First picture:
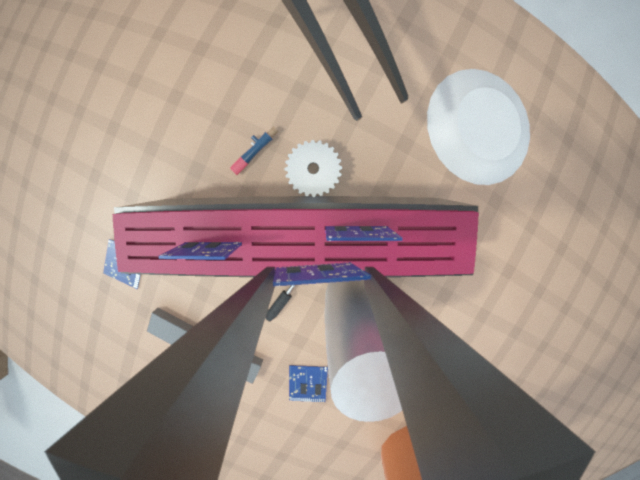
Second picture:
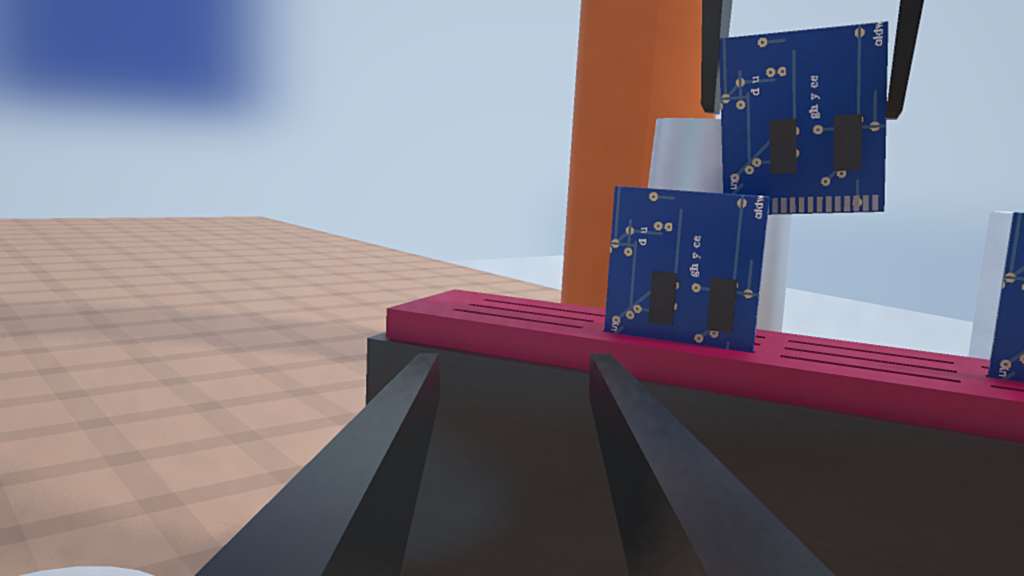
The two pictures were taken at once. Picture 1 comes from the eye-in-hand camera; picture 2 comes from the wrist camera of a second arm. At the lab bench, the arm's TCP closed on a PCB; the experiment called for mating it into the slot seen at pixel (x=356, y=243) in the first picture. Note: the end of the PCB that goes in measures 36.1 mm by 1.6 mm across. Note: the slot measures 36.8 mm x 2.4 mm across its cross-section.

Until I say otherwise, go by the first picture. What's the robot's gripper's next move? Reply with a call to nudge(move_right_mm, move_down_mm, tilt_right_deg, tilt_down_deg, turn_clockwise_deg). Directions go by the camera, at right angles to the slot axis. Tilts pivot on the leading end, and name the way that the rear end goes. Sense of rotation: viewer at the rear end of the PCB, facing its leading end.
nudge(24.1, -4.8, -6, 7, 3)

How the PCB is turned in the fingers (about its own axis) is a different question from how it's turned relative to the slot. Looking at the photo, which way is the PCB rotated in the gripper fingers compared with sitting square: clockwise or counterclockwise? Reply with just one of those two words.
counterclockwise

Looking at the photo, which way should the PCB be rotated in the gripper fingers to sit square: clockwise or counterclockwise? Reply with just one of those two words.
clockwise
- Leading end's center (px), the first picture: x=313, y=266
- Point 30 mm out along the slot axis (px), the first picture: x=363, y=255
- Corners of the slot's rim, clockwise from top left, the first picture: x=324, y=241, x=388, y=241, x=388, y=245, x=324, y=245
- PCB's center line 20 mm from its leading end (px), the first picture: x=317, y=272
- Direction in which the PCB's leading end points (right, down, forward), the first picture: [-0.10, -0.05, 0.99]
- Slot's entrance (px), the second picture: x=684, y=334
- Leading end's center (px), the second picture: x=801, y=213
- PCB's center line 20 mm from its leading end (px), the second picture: x=801, y=128
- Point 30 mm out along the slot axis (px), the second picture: x=695, y=214
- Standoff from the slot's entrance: 32.0 mm
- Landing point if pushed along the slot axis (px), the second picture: x=786, y=344
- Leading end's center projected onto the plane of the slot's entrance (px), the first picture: x=314, y=252
